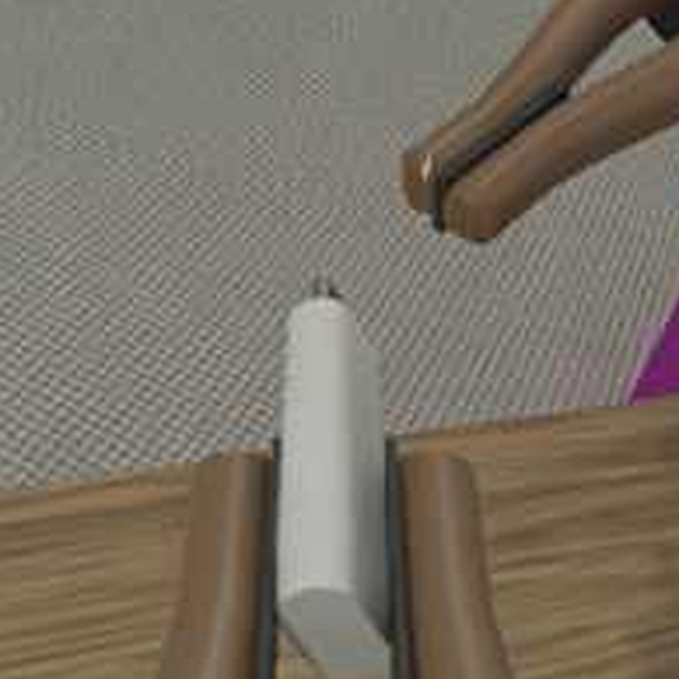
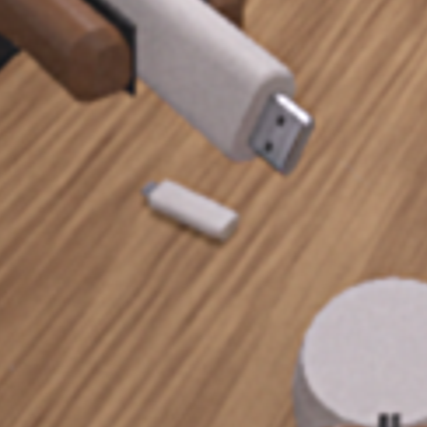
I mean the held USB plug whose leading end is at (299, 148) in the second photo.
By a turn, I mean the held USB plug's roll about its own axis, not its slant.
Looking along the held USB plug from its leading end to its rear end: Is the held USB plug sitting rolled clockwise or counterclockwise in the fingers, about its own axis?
Clockwise
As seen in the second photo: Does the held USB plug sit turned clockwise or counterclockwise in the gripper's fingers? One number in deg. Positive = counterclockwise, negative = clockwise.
-26
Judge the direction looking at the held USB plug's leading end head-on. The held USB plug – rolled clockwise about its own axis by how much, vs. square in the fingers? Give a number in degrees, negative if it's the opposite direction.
26
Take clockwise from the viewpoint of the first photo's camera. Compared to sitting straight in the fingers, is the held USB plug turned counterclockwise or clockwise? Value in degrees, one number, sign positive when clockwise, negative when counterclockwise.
-26
